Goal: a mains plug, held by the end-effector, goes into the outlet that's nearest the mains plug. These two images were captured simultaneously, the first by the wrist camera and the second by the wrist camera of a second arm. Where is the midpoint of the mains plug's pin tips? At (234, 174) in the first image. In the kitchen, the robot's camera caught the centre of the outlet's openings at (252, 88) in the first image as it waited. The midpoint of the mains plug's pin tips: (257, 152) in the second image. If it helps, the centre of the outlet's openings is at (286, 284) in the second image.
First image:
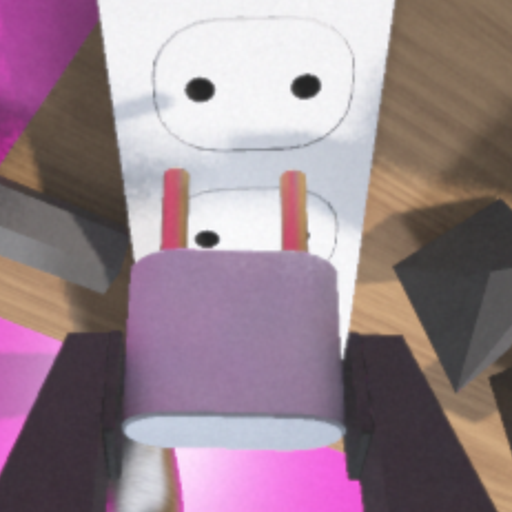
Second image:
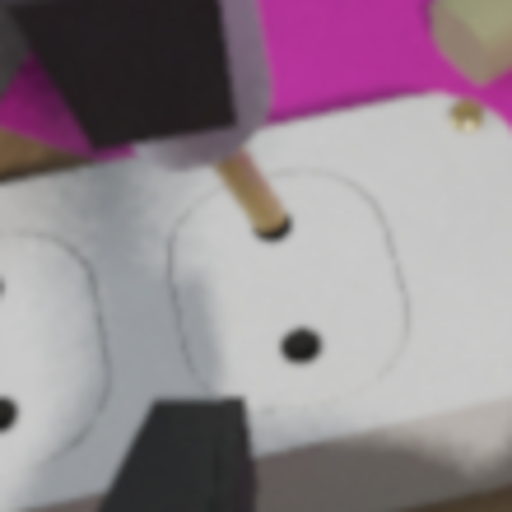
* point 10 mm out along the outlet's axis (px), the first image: (254, 123)
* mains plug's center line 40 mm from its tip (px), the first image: (233, 405)
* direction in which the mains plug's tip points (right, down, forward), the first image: [0.02, -0.90, 0.43]
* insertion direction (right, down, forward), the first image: [0.01, -0.77, 0.63]
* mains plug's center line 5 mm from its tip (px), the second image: (241, 127)
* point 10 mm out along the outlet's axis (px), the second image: (277, 239)
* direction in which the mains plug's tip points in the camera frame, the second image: [0.28, 0.45, 0.85]
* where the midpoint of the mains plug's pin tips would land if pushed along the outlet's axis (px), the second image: (280, 261)
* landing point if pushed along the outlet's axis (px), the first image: (232, 89)

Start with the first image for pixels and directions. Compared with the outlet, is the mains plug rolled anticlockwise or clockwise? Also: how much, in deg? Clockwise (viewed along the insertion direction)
clockwise, 3°

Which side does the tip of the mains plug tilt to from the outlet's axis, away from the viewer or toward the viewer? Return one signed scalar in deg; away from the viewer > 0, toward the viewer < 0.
-14

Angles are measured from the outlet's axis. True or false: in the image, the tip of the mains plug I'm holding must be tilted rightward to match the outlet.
False

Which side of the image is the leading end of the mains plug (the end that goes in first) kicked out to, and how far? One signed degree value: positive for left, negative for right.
-2°

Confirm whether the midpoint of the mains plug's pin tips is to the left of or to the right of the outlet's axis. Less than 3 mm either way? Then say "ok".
left

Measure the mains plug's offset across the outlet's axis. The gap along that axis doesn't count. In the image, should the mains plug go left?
No

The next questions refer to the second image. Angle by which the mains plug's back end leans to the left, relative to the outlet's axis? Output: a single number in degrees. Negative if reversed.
14

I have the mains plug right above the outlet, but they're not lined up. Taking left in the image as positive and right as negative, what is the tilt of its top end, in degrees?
14°

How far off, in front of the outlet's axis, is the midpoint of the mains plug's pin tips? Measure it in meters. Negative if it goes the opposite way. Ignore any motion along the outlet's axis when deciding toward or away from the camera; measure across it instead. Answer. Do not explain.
-0.0037

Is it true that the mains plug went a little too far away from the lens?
Yes
